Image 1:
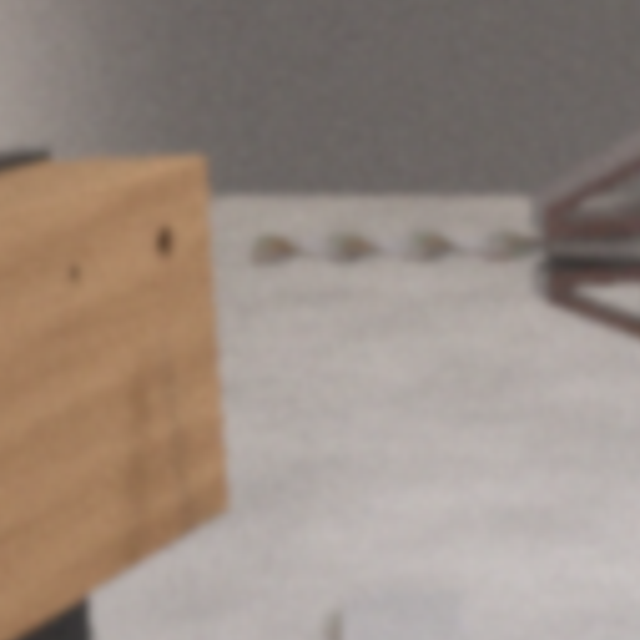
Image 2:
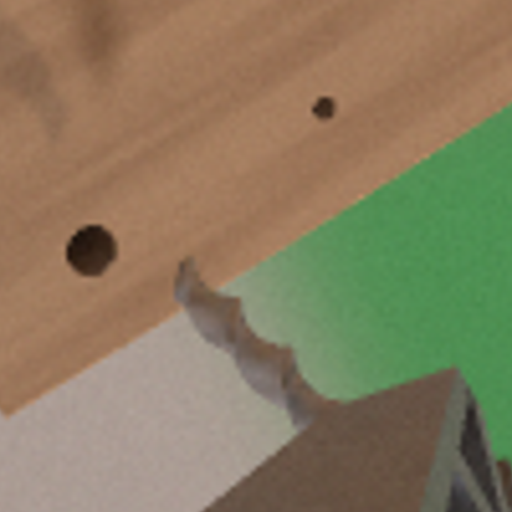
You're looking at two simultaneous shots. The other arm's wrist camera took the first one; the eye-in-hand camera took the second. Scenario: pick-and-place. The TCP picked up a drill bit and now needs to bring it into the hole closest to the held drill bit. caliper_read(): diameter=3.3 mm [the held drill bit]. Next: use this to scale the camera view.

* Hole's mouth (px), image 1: [165, 244]
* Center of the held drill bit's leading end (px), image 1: [256, 249]
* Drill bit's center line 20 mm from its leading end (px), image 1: [443, 246]
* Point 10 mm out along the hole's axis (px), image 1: [252, 243]
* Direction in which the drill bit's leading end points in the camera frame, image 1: [-0.98, -0.05, 0.20]
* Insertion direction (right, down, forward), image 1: [-0.97, -0.07, 0.24]
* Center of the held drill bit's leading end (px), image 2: [185, 280]
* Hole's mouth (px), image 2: [91, 250]
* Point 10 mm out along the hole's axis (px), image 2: [141, 297]
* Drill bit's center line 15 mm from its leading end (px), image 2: [273, 369]
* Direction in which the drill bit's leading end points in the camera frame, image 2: [-0.44, -0.11, 0.89]
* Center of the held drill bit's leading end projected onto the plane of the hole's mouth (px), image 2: [124, 227]
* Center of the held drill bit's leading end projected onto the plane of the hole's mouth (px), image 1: [153, 250]
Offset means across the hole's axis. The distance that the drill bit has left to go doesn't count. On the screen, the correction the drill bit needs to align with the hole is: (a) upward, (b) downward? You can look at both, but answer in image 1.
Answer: (a) upward
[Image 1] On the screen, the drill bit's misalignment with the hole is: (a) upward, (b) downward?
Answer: (b) downward
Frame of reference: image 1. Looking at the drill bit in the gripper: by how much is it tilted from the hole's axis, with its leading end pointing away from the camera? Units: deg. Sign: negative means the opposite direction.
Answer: -2
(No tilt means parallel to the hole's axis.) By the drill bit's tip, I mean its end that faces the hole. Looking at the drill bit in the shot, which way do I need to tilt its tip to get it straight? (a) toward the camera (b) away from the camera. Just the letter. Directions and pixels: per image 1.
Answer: b
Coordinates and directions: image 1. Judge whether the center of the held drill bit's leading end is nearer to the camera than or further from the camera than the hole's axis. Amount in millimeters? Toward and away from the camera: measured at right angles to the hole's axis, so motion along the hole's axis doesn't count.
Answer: Nearer, 2.7 mm
